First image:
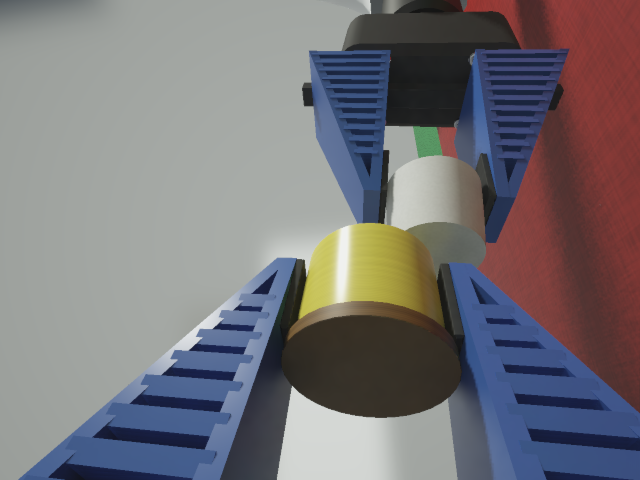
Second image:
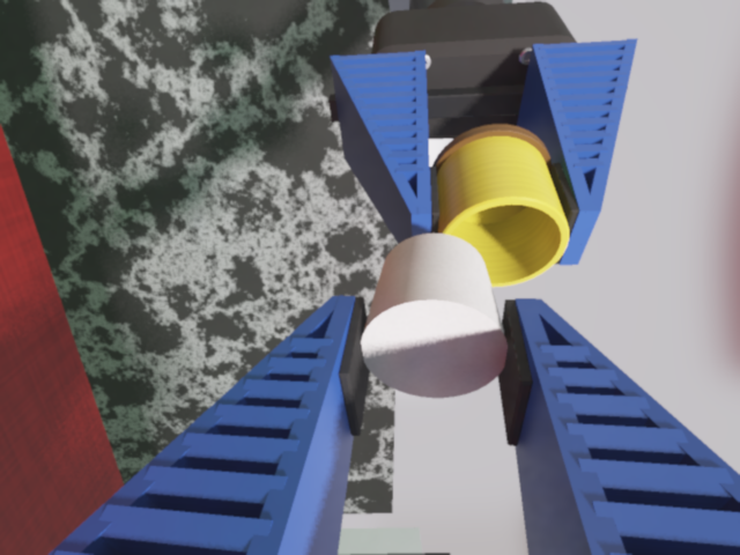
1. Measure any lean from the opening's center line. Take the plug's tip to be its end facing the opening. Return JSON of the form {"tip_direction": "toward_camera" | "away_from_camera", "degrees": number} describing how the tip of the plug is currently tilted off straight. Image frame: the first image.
{"tip_direction": "away_from_camera", "degrees": 10}

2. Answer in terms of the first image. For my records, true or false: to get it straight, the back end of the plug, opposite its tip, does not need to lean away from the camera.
False

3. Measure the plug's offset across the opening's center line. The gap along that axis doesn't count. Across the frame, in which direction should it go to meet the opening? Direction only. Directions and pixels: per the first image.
left

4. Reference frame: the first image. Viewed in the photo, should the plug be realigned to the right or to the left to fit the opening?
Left

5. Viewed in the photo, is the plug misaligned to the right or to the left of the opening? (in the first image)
Right

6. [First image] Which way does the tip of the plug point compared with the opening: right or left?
Left
